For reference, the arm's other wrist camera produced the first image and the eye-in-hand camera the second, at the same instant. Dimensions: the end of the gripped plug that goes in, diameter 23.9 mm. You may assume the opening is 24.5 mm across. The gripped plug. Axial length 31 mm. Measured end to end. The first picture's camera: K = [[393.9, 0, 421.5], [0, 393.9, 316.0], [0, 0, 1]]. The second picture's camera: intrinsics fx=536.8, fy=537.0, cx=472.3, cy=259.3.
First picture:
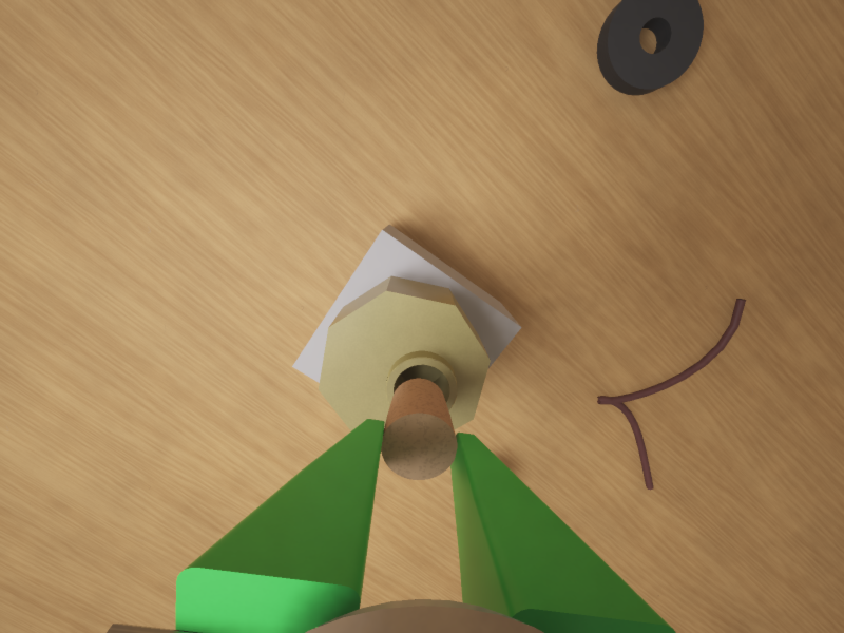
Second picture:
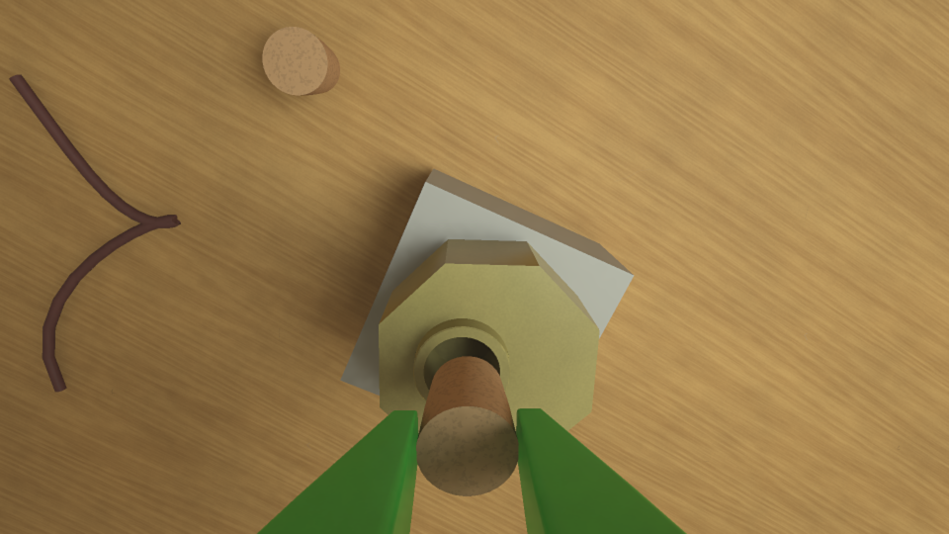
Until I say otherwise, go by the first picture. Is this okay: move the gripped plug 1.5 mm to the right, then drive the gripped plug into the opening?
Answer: Yes. It's already straight, so go ahead.
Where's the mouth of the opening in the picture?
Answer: (421, 390)
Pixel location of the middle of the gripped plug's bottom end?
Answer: (418, 402)
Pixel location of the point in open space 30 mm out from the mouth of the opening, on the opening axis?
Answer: (422, 429)
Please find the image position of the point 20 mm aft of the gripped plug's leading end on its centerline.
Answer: (418, 429)
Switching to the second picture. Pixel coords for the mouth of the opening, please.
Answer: (462, 372)
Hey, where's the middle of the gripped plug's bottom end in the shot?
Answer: (466, 388)
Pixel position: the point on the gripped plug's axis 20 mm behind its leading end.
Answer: (467, 426)
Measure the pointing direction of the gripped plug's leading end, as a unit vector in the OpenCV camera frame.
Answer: [-0.02, -0.27, 0.96]
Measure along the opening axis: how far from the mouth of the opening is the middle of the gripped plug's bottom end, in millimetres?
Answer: 10.7 mm
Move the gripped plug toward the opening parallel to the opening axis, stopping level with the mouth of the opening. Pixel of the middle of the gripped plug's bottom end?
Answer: (466, 372)
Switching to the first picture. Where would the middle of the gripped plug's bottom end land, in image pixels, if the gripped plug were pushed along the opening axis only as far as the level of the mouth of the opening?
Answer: (418, 390)
